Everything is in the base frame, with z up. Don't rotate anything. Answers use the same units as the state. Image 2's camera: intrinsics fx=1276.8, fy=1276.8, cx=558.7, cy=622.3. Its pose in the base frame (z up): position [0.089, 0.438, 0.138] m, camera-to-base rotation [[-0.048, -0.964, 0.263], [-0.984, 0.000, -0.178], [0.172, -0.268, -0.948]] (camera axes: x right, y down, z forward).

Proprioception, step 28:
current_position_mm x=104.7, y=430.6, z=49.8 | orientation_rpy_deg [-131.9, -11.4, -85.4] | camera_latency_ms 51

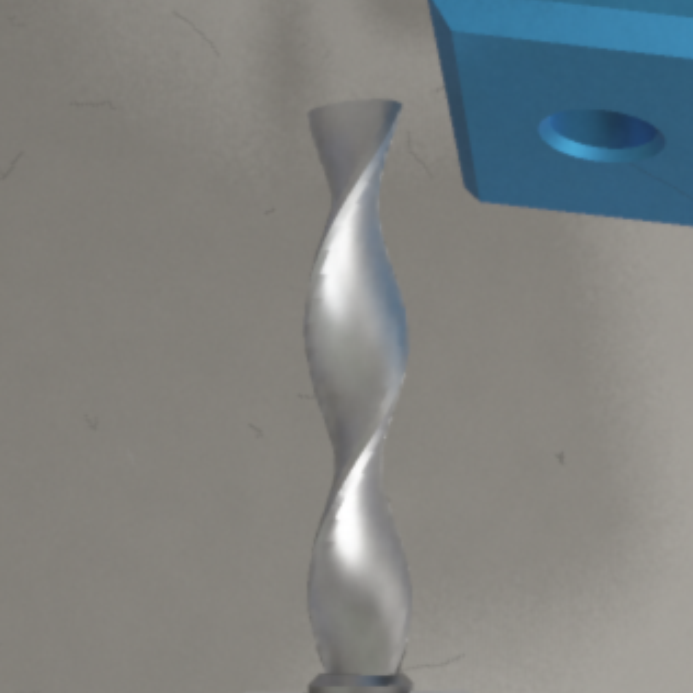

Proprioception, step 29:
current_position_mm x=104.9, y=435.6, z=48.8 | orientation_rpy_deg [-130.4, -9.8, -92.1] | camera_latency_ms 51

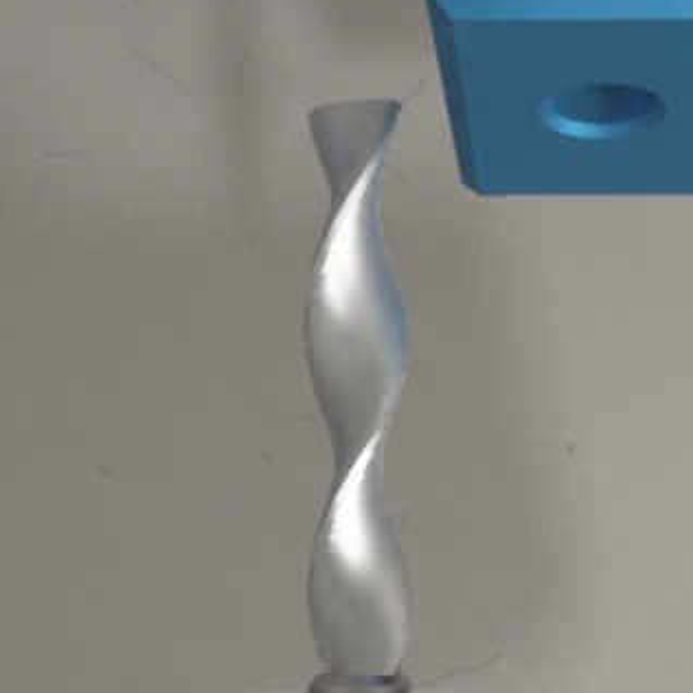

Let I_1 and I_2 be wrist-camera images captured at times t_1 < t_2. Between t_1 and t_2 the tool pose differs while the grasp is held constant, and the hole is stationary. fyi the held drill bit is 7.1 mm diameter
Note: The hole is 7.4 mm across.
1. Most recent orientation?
[-130.4, -9.8, -92.1]

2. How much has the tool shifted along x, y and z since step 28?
x=0.2, y=5.0, z=-1.0

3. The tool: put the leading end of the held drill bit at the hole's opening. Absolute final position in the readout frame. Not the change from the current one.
x=104.6, y=418.8, z=50.8

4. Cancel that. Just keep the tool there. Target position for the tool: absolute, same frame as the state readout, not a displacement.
x=104.9, y=435.6, z=48.8
